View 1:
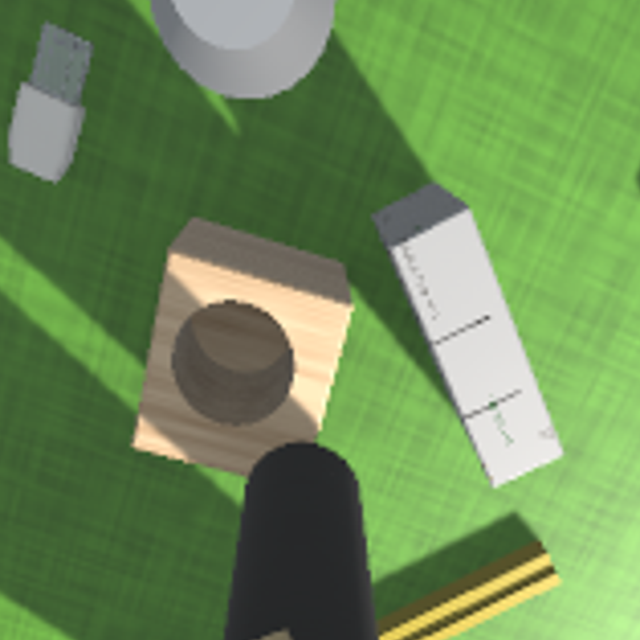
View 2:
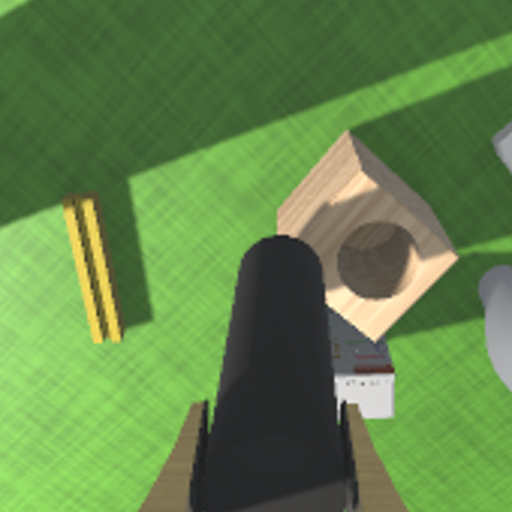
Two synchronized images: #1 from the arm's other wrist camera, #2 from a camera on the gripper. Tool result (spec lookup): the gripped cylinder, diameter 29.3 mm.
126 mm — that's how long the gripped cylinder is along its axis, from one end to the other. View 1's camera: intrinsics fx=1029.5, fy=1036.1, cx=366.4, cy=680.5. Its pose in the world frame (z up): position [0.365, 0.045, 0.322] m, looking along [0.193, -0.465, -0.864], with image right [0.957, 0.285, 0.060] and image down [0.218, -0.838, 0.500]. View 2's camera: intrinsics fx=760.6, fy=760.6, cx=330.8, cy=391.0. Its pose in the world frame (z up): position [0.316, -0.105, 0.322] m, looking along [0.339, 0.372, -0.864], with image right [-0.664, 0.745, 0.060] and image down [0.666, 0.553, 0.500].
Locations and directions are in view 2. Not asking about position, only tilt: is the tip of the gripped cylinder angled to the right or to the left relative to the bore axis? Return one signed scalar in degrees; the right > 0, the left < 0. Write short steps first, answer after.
Tip at (281, 276)
50 mm back along its center line: (279, 337)
If it were straight, that would be at (281, 340)
The difference has a component of 1.9 px to the left
At about 3.47 px/mm, that's 1.9 / 3.47 = 0.5 mm
Its rear end leans asin(0.5 / 50) = 1° that way, so its tip points to the right
Answer: 1
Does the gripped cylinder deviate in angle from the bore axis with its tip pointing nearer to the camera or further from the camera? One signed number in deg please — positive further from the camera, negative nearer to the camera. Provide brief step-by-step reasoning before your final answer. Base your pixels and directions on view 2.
Tip at (281, 276)
50 mm back along its center line: (279, 337)
If it were straight, that would be at (281, 340)
The difference has a component of 3.3 px nearer to the camera
At about 3.15 px/mm, that's 3.3 / 3.15 = 1.0 mm
Its rear end leans asin(1.0 / 50) = 1° that way, so its tip points further from the camera
Answer: 1
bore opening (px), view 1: (233, 364)
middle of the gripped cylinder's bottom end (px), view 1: (302, 498)
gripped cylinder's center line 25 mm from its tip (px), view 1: (302, 539)
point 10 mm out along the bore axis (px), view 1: (231, 374)
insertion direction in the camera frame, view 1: [-0.06, -0.50, 0.86]
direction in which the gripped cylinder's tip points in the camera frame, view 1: [-0.05, -0.52, 0.85]
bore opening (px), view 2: (378, 261)
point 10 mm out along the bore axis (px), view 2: (381, 272)
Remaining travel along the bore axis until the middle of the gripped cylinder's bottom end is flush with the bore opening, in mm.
Unclear from this far: roughly 4 to 32 mm. A closer look would help.
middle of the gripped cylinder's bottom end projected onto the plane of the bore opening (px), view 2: (280, 266)
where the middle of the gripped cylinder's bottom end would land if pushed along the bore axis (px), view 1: (302, 486)
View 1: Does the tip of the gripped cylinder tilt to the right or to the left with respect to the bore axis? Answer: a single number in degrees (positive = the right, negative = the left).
0
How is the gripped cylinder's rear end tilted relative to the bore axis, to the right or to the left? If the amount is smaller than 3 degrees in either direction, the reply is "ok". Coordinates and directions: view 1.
ok
